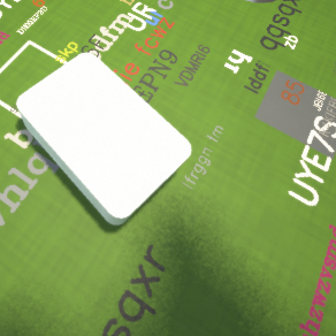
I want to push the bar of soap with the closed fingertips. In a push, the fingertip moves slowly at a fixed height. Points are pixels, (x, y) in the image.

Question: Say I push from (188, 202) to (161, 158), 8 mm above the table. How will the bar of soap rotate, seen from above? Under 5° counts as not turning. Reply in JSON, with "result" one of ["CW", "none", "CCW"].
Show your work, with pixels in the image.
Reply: In the image, it goes mostly up.
The center of mass is at (100, 133).
The push's line passes right of the center of mass.
Pushing up, right of the center of mass, turns it counterclockwise.
Answer: {"result": "CCW"}
